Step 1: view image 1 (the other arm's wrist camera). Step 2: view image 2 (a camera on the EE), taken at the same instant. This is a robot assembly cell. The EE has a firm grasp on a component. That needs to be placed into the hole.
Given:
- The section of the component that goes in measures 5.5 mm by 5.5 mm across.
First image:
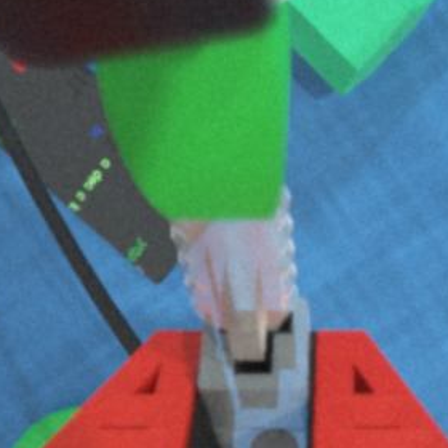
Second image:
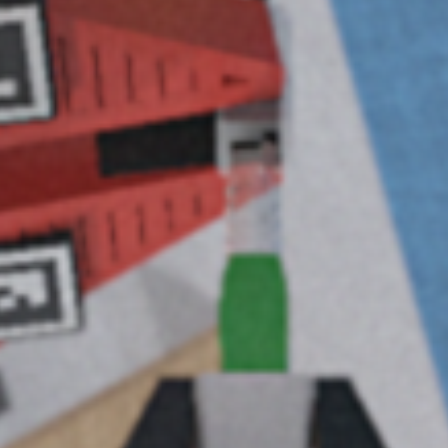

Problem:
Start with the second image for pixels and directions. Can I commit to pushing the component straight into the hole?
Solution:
Yes. It's lined up and straight, so guide it straight in.
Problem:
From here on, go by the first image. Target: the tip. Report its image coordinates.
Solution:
[252, 339]
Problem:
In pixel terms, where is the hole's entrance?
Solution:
[254, 341]
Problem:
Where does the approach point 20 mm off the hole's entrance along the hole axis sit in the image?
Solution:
[226, 183]
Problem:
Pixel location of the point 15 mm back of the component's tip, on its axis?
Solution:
[231, 227]
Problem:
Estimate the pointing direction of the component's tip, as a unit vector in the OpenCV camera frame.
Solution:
[0.00, 0.56, 0.83]
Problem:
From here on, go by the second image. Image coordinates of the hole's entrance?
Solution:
[255, 149]
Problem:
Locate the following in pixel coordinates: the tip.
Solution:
[253, 153]
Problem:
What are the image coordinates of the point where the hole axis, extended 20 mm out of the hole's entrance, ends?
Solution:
[255, 275]
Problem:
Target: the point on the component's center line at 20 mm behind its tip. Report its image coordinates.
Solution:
[253, 280]
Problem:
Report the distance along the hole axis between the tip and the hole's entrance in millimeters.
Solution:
0.8 mm
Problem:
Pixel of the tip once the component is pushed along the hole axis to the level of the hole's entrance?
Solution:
[253, 149]
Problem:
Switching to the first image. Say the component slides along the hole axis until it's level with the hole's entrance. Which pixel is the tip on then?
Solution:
[253, 344]
